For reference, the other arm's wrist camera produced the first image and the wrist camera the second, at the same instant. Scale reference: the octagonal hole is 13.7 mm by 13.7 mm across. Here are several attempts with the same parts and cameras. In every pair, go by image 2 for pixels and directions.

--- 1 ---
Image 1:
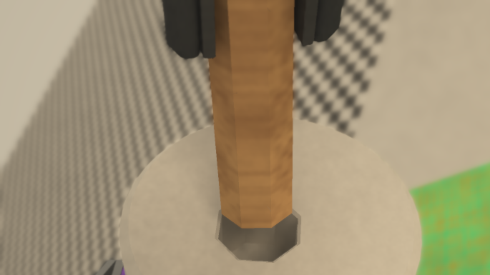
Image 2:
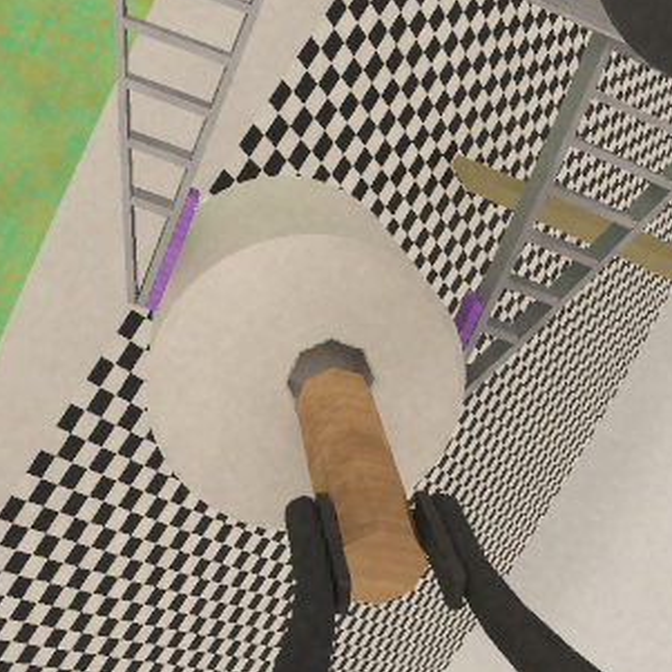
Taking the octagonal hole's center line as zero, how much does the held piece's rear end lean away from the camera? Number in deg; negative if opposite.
8
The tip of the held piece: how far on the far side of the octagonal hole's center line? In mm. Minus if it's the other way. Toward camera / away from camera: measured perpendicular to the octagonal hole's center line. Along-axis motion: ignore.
1.5
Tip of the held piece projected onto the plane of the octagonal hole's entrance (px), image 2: (330, 391)
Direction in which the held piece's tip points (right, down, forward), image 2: [-0.05, -0.37, 0.93]

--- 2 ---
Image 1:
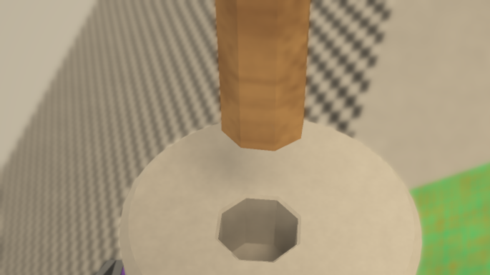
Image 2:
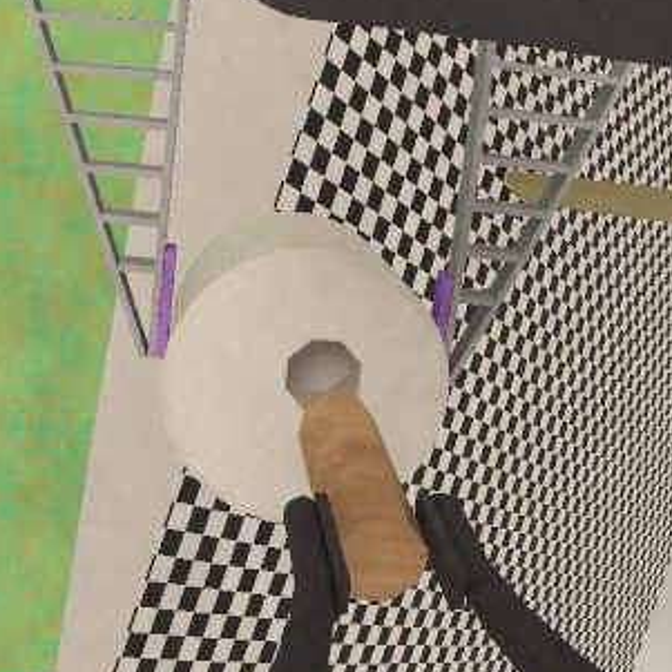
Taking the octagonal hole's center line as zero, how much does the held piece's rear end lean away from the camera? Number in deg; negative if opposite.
5
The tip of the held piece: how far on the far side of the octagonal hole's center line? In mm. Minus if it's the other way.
1.7
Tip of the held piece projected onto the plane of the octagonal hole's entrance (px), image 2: (322, 387)
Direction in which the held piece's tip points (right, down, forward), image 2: [-0.03, -0.24, 0.97]

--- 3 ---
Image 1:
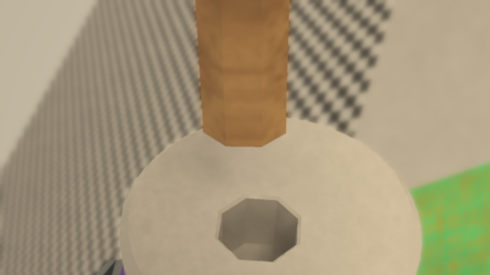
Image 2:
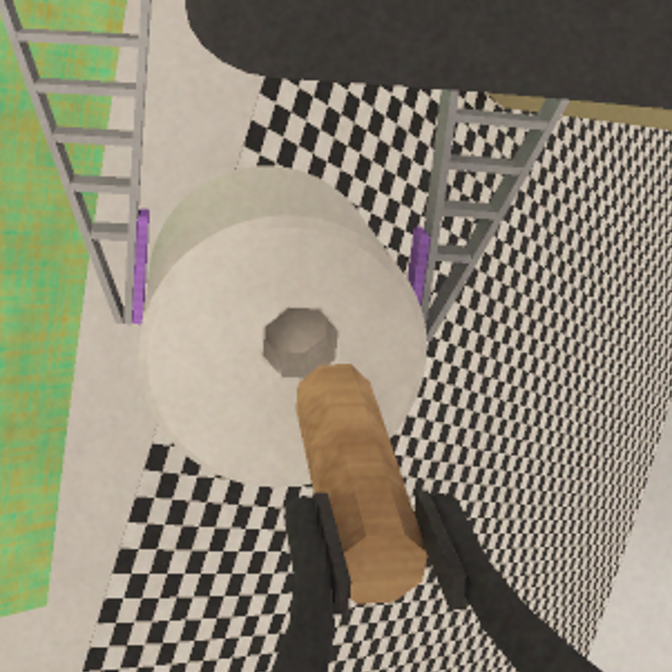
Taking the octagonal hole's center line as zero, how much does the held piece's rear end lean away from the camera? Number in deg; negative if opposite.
10
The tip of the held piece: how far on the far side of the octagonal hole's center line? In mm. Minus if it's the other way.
0.9
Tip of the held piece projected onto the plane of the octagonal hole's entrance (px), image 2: (315, 344)
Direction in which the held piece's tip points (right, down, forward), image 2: [-0.06, -0.41, 0.91]
